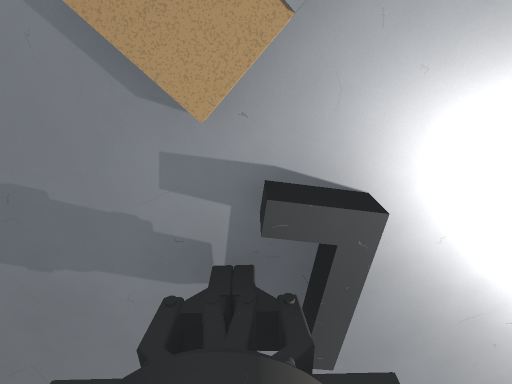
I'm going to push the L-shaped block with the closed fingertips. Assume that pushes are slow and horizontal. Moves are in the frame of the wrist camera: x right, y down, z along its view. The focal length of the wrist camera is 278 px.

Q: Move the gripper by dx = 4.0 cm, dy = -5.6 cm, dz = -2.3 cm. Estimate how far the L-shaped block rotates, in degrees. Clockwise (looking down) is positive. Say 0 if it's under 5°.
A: 41

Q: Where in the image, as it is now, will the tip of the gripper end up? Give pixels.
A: (337, 156)

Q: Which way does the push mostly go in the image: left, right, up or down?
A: up

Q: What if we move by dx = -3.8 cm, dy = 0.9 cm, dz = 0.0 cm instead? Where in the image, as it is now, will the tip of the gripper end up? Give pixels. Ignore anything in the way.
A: (152, 305)

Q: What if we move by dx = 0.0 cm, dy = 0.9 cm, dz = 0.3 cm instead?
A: (235, 303)

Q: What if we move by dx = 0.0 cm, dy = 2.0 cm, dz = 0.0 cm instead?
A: (234, 328)

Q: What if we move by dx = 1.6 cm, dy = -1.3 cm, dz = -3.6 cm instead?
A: (275, 281)

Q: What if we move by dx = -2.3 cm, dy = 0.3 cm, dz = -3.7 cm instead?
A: (157, 332)

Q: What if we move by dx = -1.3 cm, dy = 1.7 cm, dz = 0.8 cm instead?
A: (209, 315)
